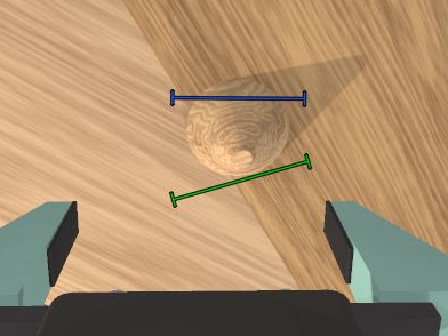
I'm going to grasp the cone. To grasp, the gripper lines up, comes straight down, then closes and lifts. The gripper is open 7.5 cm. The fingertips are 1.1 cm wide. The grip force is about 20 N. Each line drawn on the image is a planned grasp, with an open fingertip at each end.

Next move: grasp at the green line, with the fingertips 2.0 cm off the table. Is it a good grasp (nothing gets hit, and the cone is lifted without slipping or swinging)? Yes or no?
No
